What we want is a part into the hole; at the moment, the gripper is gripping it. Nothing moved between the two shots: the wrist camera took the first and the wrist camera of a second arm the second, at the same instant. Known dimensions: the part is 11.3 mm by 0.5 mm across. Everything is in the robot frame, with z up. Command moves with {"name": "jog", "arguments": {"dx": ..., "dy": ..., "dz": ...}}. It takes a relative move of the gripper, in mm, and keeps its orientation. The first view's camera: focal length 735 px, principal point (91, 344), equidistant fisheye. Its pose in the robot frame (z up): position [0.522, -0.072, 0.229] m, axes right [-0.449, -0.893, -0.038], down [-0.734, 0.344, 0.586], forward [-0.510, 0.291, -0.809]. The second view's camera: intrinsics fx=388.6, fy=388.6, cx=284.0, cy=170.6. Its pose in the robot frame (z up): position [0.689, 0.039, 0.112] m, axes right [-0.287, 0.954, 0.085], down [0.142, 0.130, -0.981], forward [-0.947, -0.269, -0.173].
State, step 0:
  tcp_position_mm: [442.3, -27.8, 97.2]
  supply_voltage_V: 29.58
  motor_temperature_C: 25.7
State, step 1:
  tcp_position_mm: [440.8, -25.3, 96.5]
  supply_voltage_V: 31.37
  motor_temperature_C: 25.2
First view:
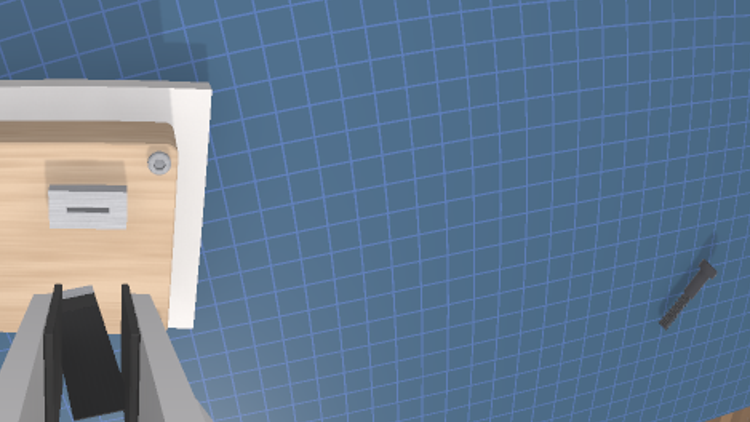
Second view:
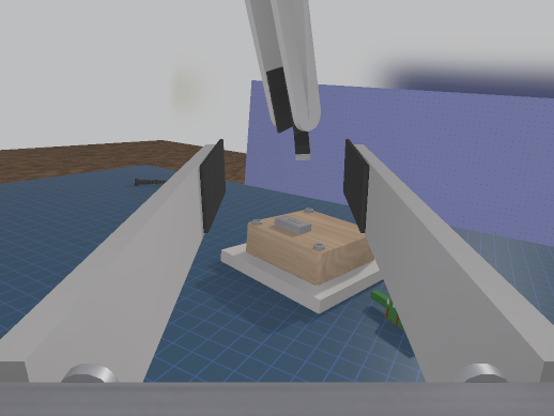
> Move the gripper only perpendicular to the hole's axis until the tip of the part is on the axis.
{"name": "jog", "arguments": {"dx": 0.1, "dy": -3.1, "dz": 0.0}}

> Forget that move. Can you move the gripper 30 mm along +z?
{"name": "jog", "arguments": {"dx": 0.0, "dy": 0.0, "dz": 30.0}}
